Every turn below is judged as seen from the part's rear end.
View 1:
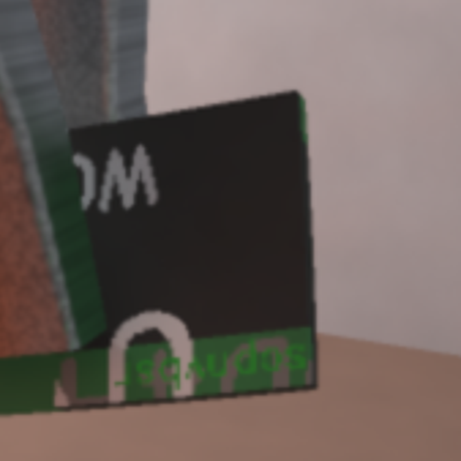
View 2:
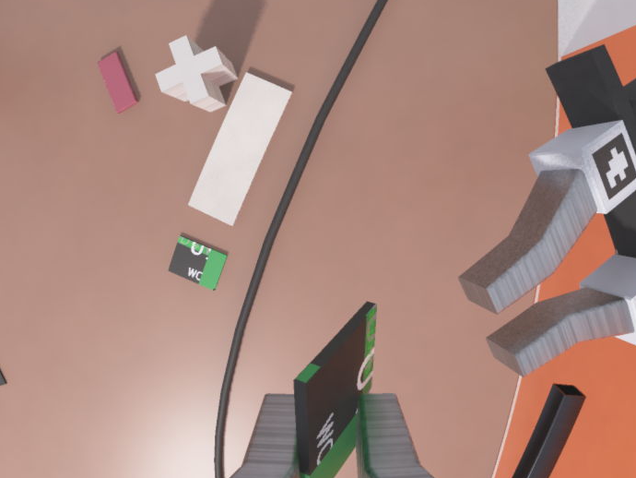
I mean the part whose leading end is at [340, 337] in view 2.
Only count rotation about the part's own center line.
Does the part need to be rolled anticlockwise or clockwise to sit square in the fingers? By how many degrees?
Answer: Clockwise, 29 degrees
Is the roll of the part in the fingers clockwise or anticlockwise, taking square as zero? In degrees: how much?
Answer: Anticlockwise, 29 degrees
